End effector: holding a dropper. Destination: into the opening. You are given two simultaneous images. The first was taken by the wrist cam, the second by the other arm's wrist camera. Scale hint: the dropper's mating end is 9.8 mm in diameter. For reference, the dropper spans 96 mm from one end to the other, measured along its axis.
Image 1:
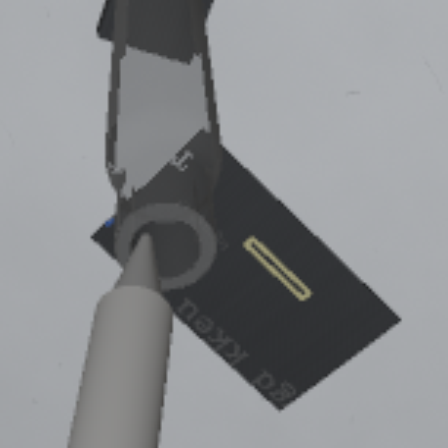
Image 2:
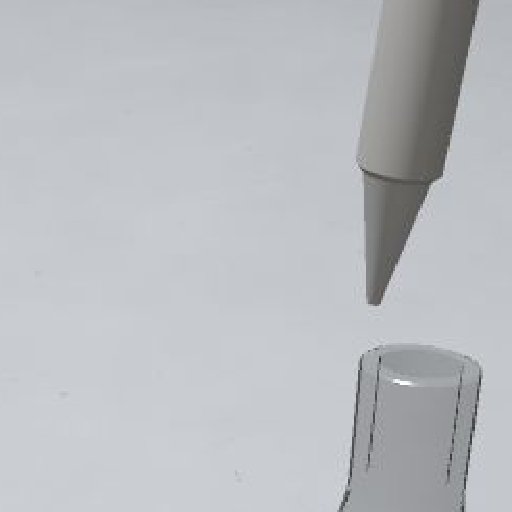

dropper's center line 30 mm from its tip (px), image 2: (412, 95)
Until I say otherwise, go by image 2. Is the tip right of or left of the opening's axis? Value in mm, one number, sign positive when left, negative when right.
8.0
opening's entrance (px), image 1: (165, 248)
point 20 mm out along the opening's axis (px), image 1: (166, 314)
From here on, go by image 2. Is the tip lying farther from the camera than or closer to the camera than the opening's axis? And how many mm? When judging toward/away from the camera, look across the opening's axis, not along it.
closer, 5.1 mm
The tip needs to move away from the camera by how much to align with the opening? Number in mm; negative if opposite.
5.1
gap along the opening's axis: 10.4 mm
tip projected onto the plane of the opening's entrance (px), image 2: (367, 369)
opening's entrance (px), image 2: (420, 363)
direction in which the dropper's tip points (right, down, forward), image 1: [0.15, -0.55, 0.82]
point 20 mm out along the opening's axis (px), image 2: (435, 234)
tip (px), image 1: (146, 238)
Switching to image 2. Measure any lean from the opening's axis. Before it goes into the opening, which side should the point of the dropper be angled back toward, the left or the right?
It should be angled back toward the right.
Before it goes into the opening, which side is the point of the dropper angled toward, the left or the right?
It's angled toward the left.
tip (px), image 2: (373, 303)
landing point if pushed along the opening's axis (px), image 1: (146, 206)
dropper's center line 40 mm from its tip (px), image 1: (119, 406)
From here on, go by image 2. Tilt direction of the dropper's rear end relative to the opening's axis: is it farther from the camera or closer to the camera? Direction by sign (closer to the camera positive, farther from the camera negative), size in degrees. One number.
4
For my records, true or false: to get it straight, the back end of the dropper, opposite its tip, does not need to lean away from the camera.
False
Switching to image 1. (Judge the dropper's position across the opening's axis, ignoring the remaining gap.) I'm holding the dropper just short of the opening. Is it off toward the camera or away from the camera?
It's off toward the camera.
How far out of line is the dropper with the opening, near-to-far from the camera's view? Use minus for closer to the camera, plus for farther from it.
-8.9 mm
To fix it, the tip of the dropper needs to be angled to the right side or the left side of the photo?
It needs to be angled to the left side.
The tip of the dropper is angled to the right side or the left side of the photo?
It is angled to the right side.
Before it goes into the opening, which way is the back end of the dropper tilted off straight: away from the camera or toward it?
The back end is tilted 4° away from the camera.
